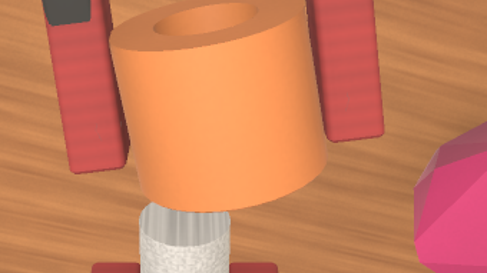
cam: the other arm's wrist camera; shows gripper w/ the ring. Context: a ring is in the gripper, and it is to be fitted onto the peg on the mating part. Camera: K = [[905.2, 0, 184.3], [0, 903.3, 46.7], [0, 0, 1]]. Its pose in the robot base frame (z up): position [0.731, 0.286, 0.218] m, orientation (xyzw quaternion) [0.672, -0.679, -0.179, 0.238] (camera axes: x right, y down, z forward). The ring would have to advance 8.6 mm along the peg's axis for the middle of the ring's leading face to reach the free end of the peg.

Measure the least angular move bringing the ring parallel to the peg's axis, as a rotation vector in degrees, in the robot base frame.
[-2, -9, -10]
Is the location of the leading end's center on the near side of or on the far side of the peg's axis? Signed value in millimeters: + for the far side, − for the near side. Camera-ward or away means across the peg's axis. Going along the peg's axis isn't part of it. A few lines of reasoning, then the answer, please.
Leading end at (233, 168), peg at (184, 219)
Gap along the axis ≈ 8.6 mm
Pushed straight on, it lands at (232, 220)
Its miss has a component of 0.7 px to the near side
Scale that way ≈ 4.12 px/mm
Offset = 0.7 / 4.12 = 0.2 mm
Answer: -0.2
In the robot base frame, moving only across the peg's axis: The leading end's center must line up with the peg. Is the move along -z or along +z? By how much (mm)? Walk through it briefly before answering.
Move right ≈ -6.7 mm, along [0.02, -0.99, 0.11]
Move to the far side ≈ 0.2 mm, along [-0.18, -0.11, -0.98]
z: -6.7 × 0.11 + 0.2 × -0.98 = -0.9 mm
Answer: -z, 0.9 mm
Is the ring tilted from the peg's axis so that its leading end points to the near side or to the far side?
near side
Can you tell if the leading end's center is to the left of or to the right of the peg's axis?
right
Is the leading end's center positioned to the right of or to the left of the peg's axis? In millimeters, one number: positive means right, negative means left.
6.7
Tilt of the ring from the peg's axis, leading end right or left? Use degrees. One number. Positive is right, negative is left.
11
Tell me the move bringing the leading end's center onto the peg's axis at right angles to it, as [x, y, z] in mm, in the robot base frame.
[-0.2, 6.6, -0.9]
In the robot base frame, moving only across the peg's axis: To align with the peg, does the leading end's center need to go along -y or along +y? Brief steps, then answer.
Move right ≈ -6.7 mm, along [0.02, -0.99, 0.11]
Move to the far side ≈ 0.2 mm, along [-0.18, -0.11, -0.98]
y: -6.7 × -0.99 + 0.2 × -0.11 = 6.6 mm
Answer: +y
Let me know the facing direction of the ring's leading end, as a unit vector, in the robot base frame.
[-0.93, -0.17, 0.32]
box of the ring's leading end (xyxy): [141, 130, 328, 214]
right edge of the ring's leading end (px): (327, 153)
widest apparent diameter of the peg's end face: 91 px
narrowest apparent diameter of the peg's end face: 53 px
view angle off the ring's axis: 66°
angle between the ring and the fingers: 5°
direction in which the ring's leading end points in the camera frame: [0.18, 0.94, 0.27]
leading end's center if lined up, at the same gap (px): (184, 166)
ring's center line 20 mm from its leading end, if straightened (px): (237, 34)
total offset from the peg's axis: 6.7 mm
